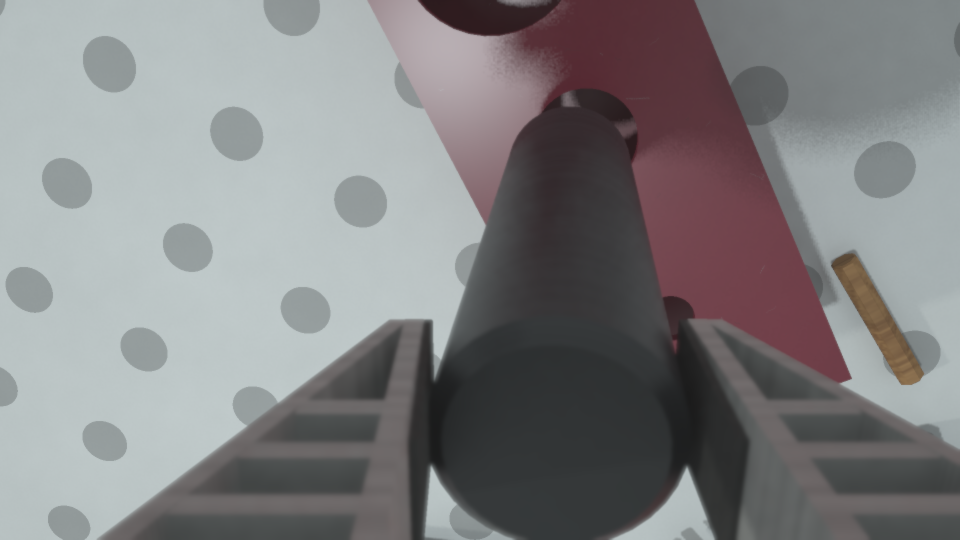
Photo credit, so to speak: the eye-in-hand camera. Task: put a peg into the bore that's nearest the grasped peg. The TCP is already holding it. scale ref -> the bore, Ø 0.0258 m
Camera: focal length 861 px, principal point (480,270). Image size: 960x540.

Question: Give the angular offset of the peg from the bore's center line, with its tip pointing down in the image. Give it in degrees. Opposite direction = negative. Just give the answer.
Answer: 0
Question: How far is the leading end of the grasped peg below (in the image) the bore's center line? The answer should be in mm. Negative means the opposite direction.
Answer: -1.4
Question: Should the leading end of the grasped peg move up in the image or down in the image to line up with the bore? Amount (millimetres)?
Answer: down, 1.4 mm
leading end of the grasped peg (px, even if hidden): (569,164)
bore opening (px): (585,141)
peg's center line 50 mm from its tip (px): (565,239)
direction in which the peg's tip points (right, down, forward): [0.11, -0.35, 0.93]
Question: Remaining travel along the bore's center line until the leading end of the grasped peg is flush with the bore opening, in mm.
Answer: Can't tell exactly from nearly end-on: about 17 to 39 mm. A side view would settle it.
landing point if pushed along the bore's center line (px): (570,135)
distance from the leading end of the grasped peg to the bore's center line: 4.0 mm
